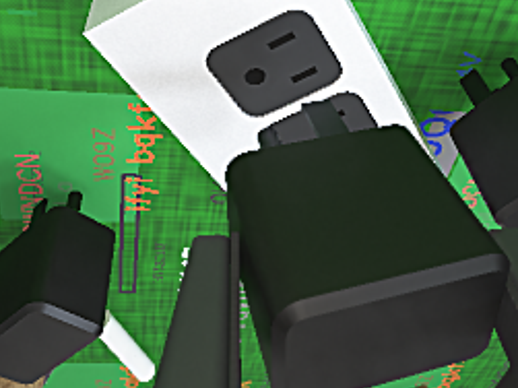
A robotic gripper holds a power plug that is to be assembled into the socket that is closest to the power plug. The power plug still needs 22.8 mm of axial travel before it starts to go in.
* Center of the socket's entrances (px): [275, 67]
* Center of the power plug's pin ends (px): [291, 129]
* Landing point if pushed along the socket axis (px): [279, 66]
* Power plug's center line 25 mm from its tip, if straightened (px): [310, 224]

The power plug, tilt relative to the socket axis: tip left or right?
Left

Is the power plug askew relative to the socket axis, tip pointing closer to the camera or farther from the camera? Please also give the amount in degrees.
3° farther

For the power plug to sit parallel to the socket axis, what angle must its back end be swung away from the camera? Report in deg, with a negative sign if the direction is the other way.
3

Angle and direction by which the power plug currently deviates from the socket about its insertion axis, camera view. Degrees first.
29° clockwise

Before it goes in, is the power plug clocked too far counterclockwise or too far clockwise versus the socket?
clockwise

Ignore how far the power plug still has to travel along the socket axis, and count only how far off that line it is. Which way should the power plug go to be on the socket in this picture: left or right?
left

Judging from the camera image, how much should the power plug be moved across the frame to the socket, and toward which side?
1.0 mm toward the left
